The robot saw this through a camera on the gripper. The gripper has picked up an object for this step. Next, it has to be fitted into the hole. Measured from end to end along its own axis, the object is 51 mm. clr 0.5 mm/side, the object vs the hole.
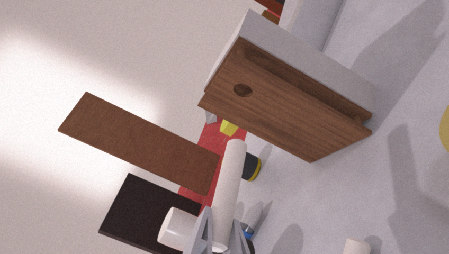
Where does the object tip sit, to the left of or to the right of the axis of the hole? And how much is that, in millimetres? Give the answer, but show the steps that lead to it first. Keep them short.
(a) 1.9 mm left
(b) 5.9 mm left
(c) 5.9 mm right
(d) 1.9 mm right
Tip at [237, 143], hole at [242, 90]
Gap along the axis ≈ 32.2 mm
Pushed straight in, it lands at [252, 94]
Its miss has a component of 10.7 px right
Scale that way ≈ 1.81 px/mm
Offset = 10.7 / 1.81 = 5.9 mm
=> c

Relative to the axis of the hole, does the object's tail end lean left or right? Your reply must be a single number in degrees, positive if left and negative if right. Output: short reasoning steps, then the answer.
Tip at [237, 143]
50 mm back along its center line: [214, 246]
If it were straight, that would be at [205, 246]
The difference has a component of 8.5 px right
At about 2.54 px/mm, that's 8.5 / 2.54 = 3.3 mm
Its tail end leans asin(3.3 / 50) = 4° that way, so its tip points left
=> -4

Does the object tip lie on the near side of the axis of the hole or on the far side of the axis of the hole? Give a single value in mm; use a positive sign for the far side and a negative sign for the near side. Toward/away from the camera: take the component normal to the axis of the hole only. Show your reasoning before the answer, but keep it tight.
Tip at [237, 143], hole at [242, 90]
Gap along the axis ≈ 32.2 mm
Pushed straight in, it lands at [252, 94]
Its miss has a component of 0.9 px to the far side
Scale that way ≈ 1.17 px/mm
Offset = 0.9 / 1.17 = 0.8 mm
=> +0.8

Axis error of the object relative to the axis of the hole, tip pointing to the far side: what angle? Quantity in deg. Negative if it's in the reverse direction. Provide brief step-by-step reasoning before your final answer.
Tip at [237, 143]
50 mm back along its center line: [214, 246]
If it were straight, that would be at [205, 246]
The difference has a component of 2.3 px to the near side
At about 0.46 px/mm, that's 2.3 / 0.46 = 5.0 mm
Its tail end leans asin(5.0 / 50) = 6° that way, so its tip points to the far side
=> +6
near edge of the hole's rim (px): [244, 84]
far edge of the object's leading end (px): [236, 146]
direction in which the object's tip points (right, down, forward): [0.21, -0.76, 0.61]
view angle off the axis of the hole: 50 degrees
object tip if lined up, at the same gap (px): [226, 138]
